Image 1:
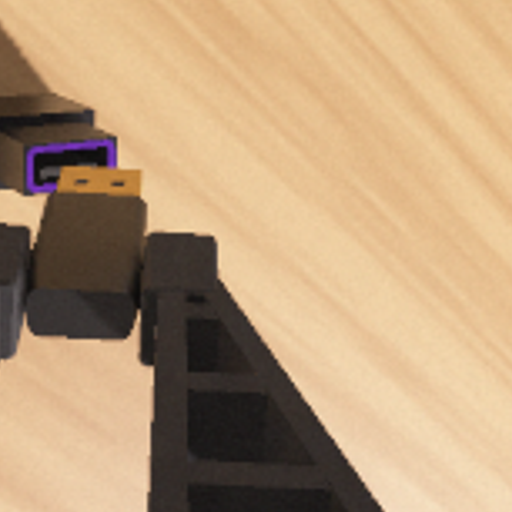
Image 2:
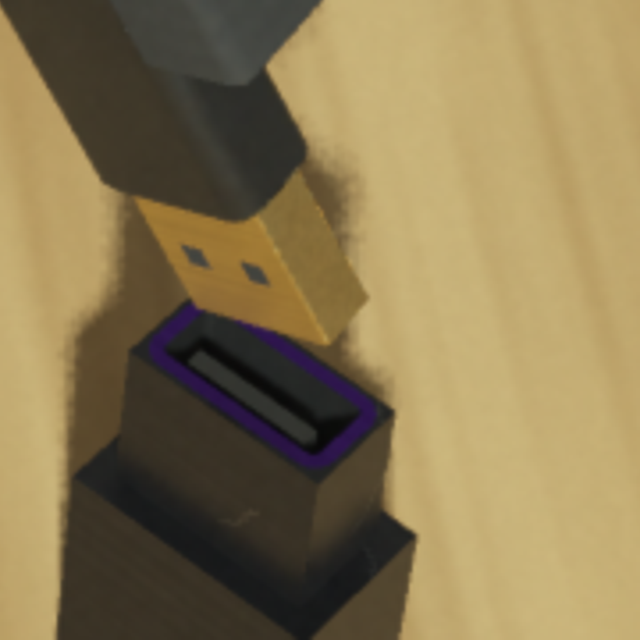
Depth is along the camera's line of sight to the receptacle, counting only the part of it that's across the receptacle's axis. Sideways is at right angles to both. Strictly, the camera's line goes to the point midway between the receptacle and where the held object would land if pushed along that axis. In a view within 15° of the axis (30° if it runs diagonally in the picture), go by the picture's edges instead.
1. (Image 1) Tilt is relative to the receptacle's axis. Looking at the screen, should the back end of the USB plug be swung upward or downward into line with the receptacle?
upward

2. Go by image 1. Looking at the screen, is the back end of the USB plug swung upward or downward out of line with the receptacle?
downward

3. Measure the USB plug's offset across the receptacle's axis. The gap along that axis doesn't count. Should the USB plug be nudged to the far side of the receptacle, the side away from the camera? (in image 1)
No

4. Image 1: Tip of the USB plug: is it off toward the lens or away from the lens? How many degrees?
Away from the lens, 19°
